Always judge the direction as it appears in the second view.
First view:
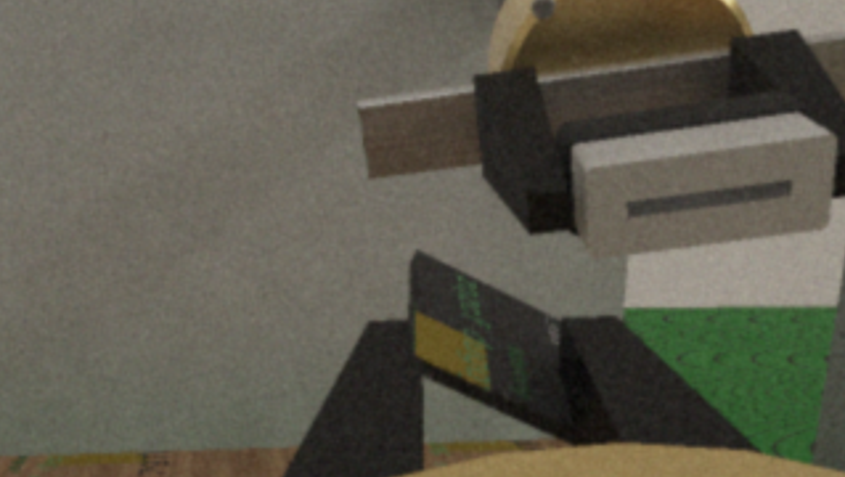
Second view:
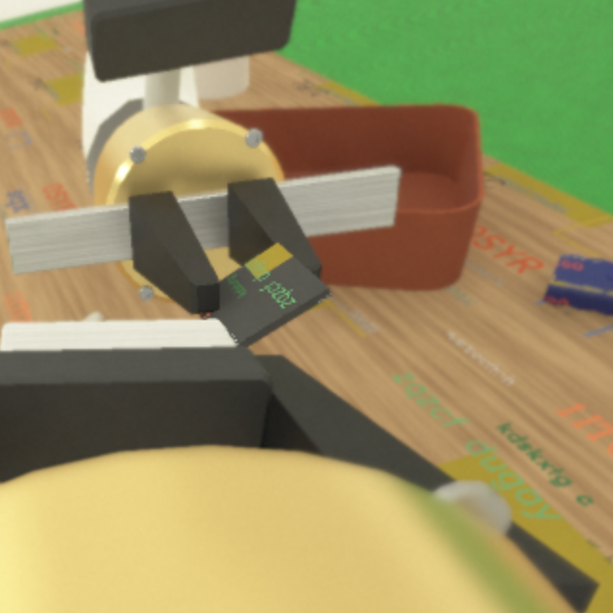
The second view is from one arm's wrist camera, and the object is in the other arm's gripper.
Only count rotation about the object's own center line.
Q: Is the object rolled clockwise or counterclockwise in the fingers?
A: Counterclockwise
